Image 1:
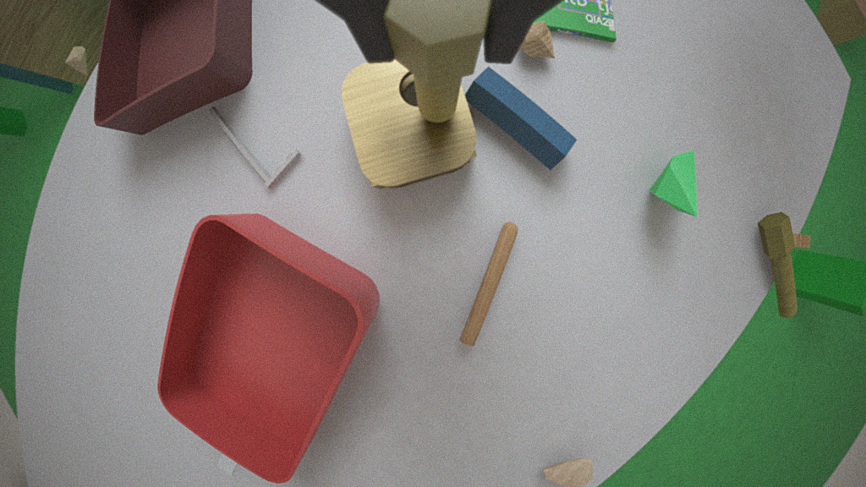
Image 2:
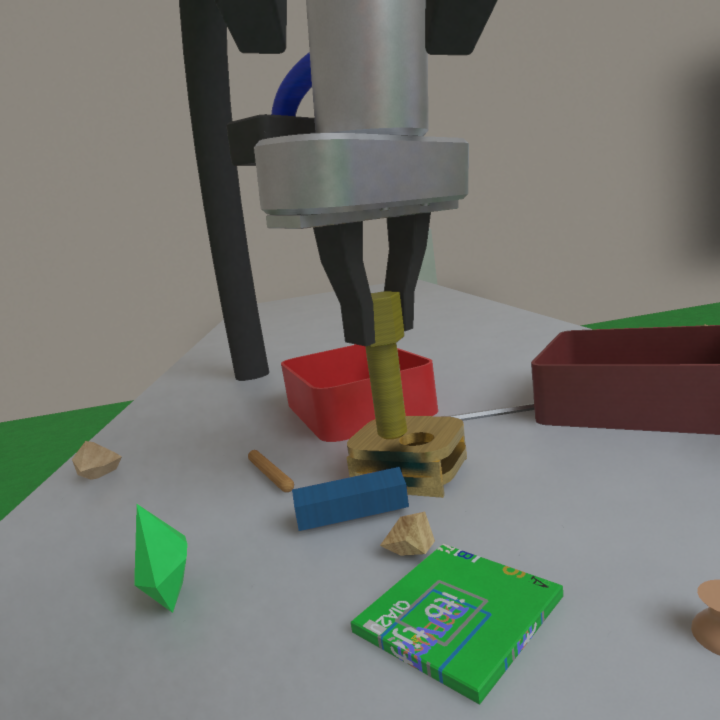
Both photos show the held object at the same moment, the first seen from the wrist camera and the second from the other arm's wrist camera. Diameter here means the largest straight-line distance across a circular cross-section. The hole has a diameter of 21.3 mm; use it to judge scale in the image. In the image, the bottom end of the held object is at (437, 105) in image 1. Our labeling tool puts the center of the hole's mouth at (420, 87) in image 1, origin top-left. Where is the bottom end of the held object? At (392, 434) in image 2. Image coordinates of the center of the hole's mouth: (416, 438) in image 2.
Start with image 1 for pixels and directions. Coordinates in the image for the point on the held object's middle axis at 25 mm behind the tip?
(437, 86)

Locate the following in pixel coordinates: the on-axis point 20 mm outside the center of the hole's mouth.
(417, 72)

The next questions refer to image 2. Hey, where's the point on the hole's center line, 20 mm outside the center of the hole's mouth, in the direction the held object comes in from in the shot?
(412, 407)

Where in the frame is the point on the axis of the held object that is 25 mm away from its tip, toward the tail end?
(387, 395)

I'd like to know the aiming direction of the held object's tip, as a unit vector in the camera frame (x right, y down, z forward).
[0.14, 0.95, 0.27]

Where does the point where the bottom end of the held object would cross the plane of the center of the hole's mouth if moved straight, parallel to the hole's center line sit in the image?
(393, 441)

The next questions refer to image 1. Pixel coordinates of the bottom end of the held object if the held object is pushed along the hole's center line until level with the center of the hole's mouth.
(437, 108)

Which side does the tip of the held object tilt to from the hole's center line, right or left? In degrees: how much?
Left, 1.7°

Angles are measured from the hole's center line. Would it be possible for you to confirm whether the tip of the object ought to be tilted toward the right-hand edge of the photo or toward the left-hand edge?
It ought to be tilted toward the right-hand edge.

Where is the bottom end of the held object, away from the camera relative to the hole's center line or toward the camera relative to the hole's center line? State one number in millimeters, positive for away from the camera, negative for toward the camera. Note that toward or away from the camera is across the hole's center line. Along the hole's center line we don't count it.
-12.2

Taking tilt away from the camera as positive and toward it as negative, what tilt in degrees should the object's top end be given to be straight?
-1.7°

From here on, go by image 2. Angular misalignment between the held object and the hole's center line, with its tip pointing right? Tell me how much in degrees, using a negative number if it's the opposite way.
-0.6

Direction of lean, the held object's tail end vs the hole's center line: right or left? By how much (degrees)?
Right, 0.6°
